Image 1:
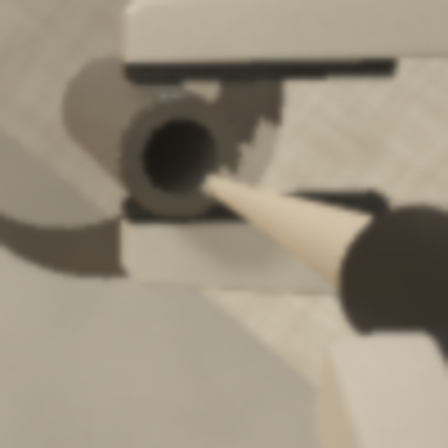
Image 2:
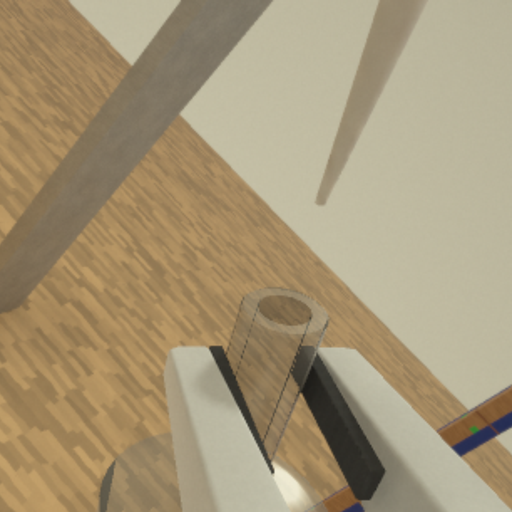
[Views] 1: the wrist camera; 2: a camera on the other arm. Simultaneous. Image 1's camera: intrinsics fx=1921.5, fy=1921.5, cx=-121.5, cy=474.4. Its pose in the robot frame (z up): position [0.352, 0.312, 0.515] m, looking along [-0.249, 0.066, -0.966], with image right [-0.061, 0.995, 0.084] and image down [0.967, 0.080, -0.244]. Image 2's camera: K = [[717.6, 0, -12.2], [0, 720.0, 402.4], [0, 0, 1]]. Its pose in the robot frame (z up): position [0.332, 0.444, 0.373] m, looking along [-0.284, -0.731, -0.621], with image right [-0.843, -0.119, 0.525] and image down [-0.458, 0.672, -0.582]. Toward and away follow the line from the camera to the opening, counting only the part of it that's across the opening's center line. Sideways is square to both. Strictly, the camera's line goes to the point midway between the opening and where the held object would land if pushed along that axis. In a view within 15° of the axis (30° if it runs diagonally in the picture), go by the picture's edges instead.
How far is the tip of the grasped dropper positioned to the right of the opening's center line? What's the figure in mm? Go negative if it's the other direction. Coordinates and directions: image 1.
0.0
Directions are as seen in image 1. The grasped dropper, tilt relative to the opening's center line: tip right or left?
left
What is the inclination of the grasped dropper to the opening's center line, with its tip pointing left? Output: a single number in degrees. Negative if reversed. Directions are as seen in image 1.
6
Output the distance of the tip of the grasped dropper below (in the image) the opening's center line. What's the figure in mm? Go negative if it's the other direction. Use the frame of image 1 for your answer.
0.3
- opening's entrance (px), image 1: (179, 156)
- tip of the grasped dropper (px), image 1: (214, 185)
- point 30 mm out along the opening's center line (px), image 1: (245, 205)
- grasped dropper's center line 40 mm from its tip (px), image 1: (386, 267)
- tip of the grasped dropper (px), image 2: (320, 202)
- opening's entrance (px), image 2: (284, 310)
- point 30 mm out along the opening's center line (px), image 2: (357, 102)
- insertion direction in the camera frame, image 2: [-0.01, 0.74, 0.68]
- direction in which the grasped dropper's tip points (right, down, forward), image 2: [-0.01, 0.66, 0.75]
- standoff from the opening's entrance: 17.1 mm
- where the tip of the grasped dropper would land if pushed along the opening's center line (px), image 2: (283, 309)
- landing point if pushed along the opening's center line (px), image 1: (179, 159)
